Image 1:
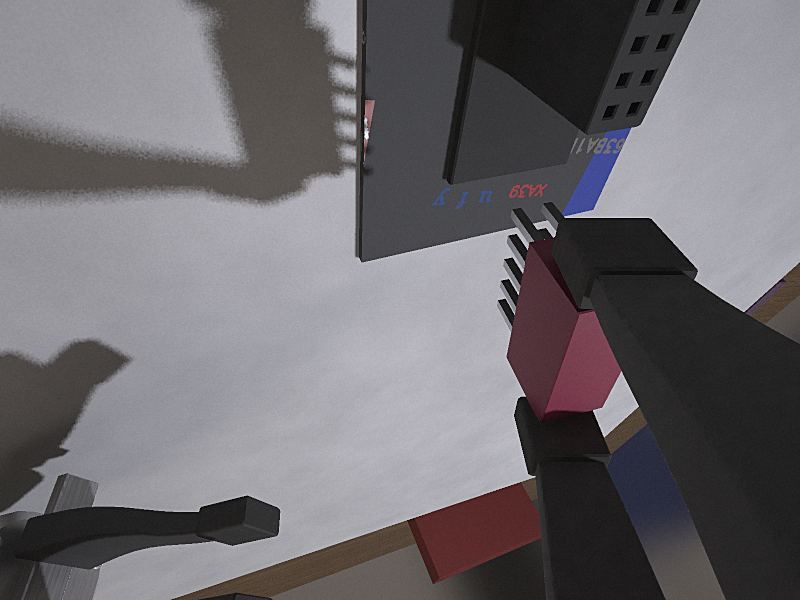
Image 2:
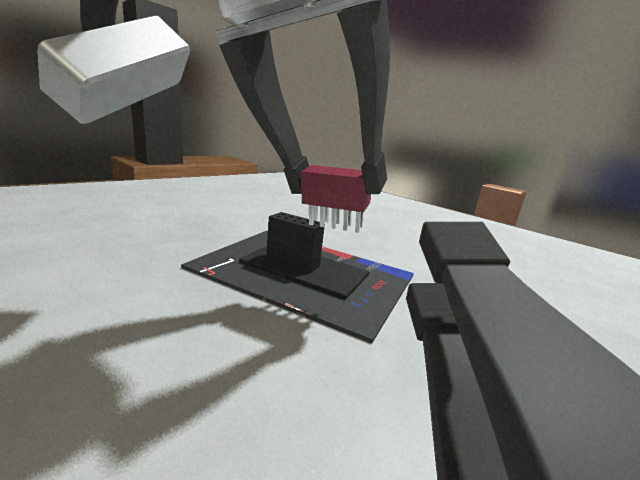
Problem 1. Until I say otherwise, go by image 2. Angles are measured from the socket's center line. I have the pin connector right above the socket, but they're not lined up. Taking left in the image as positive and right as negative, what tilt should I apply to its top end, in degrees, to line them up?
-6°
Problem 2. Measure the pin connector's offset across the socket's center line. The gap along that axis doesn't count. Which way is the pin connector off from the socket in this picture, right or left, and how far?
Right, 29 mm
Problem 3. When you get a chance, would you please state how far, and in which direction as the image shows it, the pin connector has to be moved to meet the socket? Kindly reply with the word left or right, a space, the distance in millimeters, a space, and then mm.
left 29 mm
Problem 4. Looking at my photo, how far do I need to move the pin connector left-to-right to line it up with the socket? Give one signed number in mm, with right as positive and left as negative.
-29 mm
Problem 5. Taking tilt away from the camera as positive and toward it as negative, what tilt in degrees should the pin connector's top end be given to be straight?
+7°
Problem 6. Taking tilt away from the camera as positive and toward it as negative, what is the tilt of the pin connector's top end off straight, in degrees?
-7°
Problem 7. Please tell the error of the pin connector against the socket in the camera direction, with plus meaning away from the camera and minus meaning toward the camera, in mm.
-48 mm
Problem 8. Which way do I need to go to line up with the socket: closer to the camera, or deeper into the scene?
Deeper into the scene.
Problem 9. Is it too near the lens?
Yes
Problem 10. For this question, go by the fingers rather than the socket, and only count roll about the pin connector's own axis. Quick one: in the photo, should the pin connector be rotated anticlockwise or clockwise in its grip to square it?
It should be rotated clockwise in its grip.
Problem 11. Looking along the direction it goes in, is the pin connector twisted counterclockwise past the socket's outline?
Yes.
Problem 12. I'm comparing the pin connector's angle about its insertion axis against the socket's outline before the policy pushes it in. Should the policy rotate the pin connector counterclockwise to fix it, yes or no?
No.
